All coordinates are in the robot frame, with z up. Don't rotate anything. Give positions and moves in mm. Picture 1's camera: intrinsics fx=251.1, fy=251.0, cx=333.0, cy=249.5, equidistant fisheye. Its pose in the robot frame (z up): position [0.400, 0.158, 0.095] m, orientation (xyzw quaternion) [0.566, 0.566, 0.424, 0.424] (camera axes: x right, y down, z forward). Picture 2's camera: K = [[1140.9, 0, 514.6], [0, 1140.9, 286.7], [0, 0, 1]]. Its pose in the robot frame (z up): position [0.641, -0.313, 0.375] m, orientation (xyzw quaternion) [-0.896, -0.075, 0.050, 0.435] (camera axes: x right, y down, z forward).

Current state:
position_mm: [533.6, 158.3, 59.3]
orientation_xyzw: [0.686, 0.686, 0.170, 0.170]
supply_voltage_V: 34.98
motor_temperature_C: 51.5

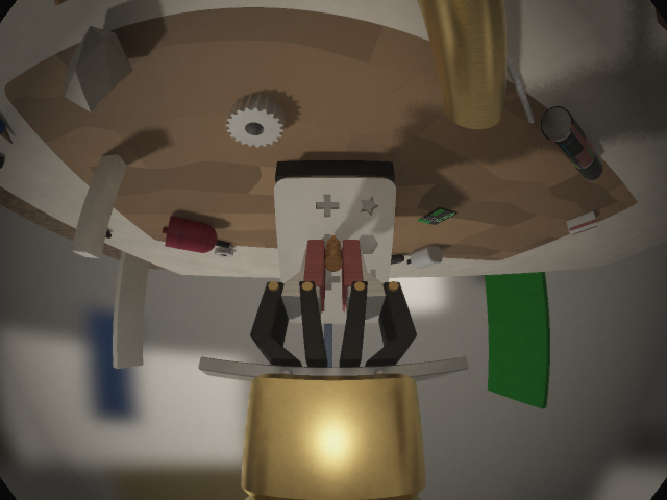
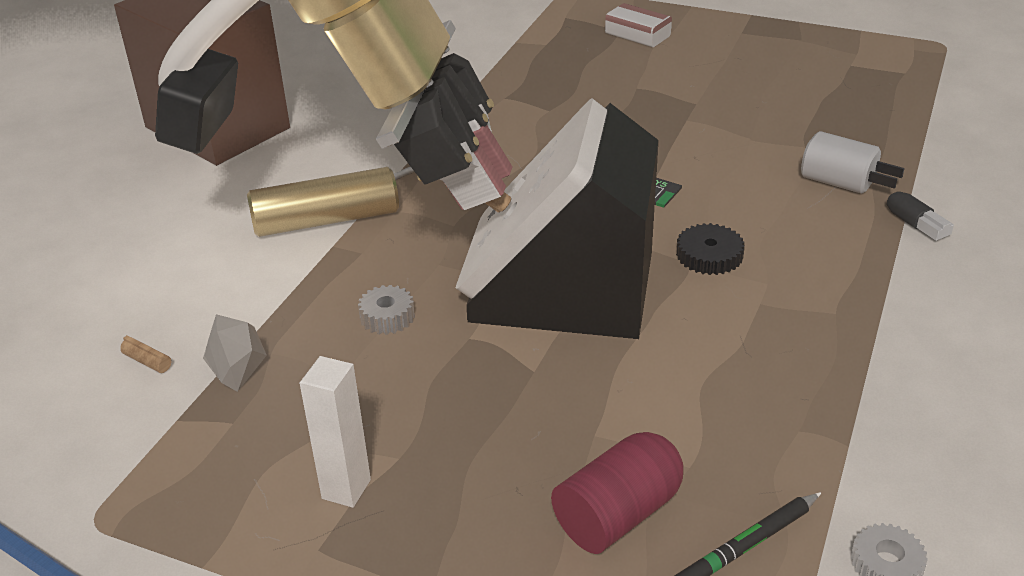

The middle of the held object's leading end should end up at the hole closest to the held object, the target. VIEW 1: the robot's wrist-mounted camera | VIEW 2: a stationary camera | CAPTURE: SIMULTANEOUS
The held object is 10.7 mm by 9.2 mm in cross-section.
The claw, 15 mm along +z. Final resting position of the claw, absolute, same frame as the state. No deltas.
[533.6, 158.3, 74.3]
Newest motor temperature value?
51.5 C
